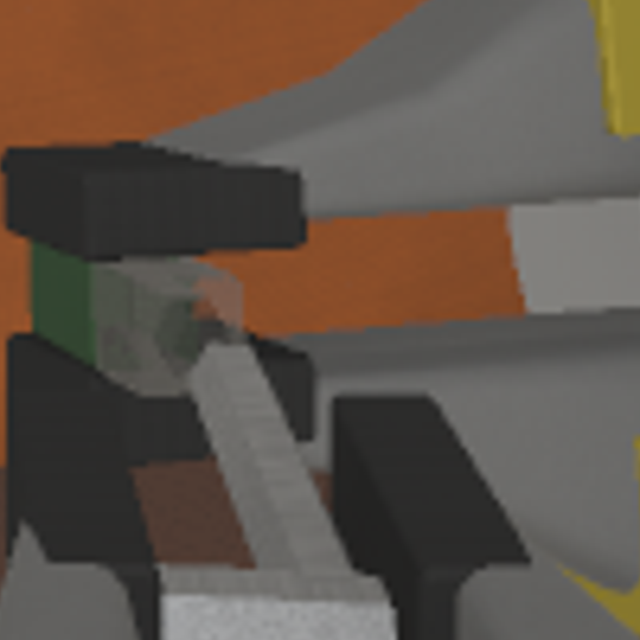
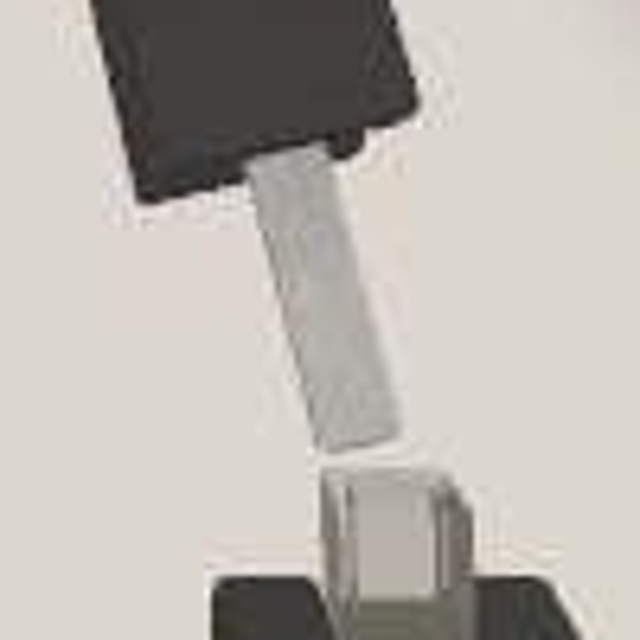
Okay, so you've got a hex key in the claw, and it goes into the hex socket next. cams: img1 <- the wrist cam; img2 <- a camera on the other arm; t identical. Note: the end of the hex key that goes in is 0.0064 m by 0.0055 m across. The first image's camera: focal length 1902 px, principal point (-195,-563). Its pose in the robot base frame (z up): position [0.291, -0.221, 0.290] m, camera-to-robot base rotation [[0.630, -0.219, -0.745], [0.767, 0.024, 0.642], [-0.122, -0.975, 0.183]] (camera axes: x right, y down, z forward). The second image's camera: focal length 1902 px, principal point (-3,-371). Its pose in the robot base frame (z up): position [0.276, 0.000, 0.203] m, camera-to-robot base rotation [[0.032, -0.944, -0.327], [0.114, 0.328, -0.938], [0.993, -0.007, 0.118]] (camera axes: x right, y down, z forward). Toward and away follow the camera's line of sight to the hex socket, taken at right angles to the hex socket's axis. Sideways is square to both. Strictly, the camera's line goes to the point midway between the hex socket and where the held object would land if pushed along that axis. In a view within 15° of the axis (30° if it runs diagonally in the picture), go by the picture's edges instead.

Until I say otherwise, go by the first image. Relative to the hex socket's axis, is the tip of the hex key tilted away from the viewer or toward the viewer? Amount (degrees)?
9° away
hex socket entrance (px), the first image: (191,336)
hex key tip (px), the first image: (226,377)
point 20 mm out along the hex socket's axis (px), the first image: (315,398)
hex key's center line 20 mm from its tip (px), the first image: (284,516)
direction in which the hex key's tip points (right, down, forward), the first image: [0.02, 0.02, 1.00]
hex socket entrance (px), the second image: (394,491)
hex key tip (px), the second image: (361,444)
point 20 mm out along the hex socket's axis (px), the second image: (387,185)
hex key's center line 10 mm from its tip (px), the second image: (319,289)
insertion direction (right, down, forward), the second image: [0.00, 1.00, -0.10]
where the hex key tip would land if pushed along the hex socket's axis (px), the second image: (362,498)
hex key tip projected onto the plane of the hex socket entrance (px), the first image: (207,366)
